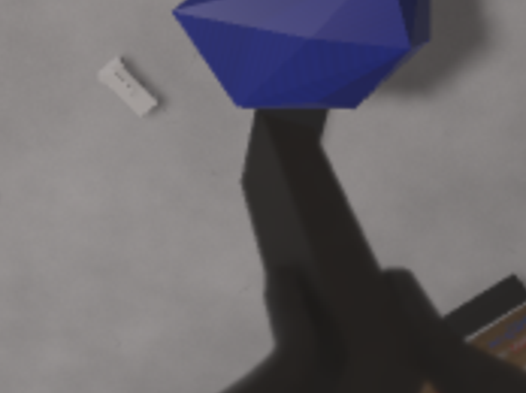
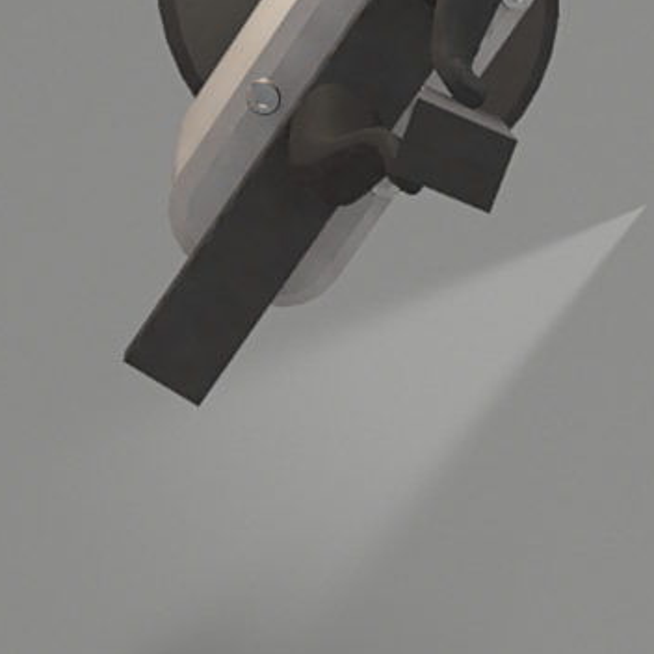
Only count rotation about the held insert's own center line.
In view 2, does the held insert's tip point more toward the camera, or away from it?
Toward
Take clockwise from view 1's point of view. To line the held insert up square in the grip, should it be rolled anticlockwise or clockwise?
Anticlockwise
